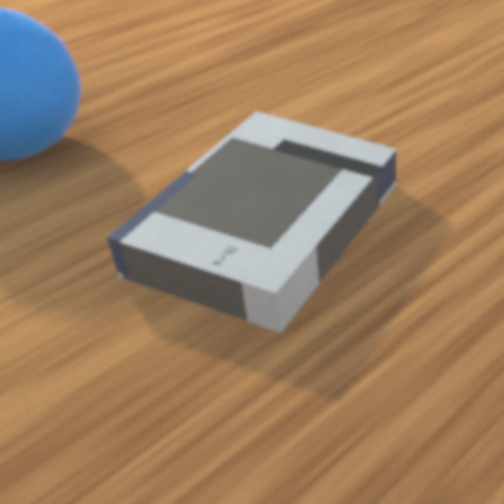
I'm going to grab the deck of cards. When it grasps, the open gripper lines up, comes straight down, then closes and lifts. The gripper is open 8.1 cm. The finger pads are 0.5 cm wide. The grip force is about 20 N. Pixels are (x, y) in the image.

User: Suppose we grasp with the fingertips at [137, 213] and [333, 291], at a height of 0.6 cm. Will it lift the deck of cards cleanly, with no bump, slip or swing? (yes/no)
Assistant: yes
